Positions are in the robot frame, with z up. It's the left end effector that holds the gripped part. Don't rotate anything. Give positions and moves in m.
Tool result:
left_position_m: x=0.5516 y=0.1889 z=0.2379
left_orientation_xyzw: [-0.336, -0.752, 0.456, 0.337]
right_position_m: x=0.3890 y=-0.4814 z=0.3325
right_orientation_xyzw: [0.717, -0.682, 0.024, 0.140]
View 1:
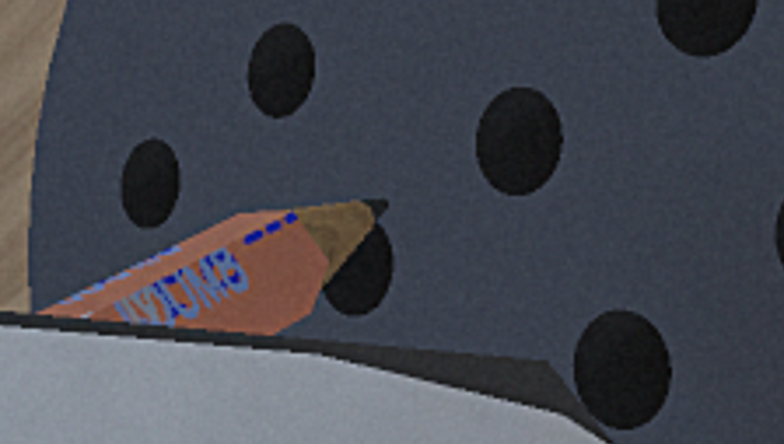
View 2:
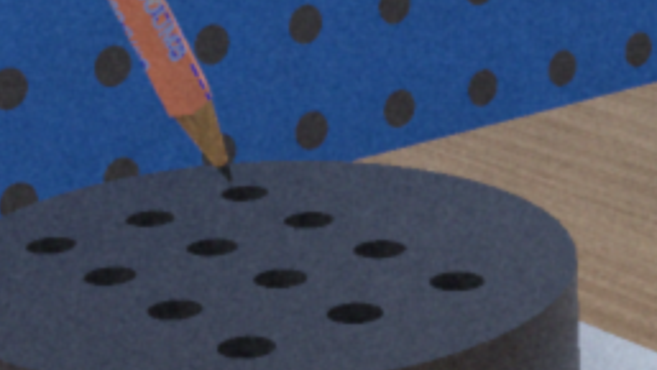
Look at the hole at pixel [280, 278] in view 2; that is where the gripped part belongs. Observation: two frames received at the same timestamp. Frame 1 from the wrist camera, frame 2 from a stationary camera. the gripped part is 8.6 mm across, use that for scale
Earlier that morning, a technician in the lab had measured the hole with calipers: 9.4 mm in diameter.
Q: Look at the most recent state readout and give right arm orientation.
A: [0.717, -0.682, 0.024, 0.140]
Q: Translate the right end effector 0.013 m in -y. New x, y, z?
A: x=0.3890 y=-0.4944 z=0.3325
